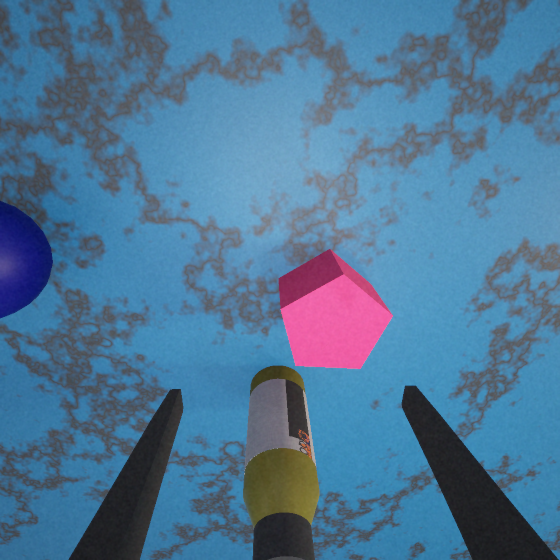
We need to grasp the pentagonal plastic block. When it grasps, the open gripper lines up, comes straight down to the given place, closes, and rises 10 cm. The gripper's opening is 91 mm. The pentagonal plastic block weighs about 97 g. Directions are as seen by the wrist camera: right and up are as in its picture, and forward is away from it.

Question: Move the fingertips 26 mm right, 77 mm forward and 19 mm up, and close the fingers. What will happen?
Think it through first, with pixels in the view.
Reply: Open fingertips: (258, 325) and (399, 324)
Their height above the table: 17 mm
Way in: clear.
The fingers overlap it by 26 mm from their tips.
Width at the pads: 50 mm
Once gripped, the pads press on it about 20° from head-on.
Weight: about 97 g
Center of mass: (328, 310), 13 mm horizontally from the middle of where it's gripped
The pads can hold that.
Answer: It's held firmly, and lifts cleanly.

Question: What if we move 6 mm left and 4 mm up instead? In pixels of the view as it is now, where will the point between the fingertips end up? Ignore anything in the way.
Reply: (279, 386)

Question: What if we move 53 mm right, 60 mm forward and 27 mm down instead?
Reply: (379, 407)
